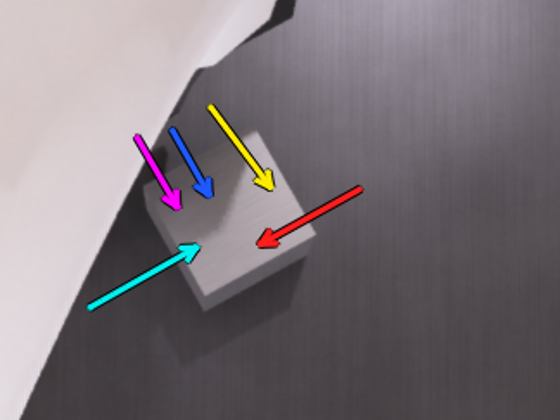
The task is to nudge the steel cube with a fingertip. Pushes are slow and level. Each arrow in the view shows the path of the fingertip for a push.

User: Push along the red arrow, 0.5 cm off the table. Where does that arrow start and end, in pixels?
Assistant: From (359, 189) to (260, 244)

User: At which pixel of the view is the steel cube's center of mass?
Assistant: (228, 221)

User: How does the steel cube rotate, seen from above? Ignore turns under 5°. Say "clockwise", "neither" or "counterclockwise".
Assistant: clockwise
